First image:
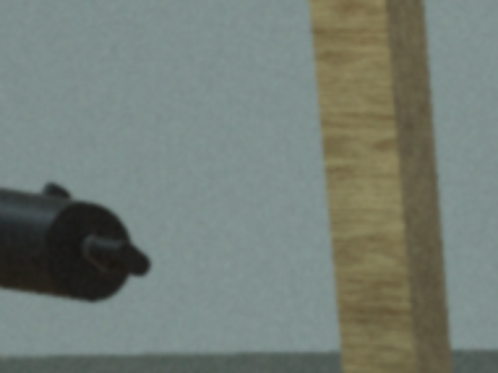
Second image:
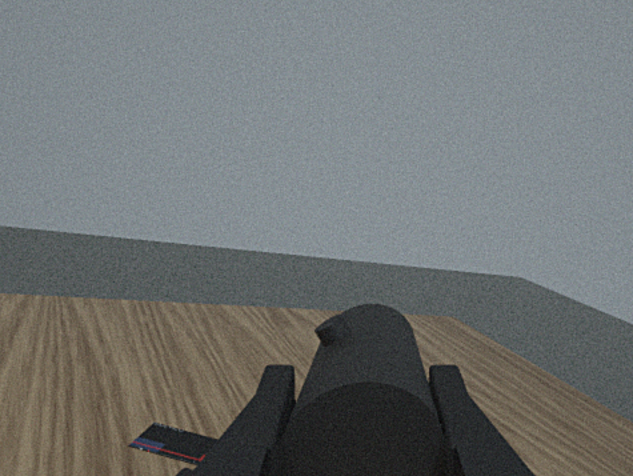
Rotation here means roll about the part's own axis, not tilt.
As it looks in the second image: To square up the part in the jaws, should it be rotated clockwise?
yes
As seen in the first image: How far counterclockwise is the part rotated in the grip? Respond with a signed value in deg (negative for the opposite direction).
-31.1
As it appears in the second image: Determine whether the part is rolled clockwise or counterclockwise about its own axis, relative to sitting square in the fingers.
counterclockwise
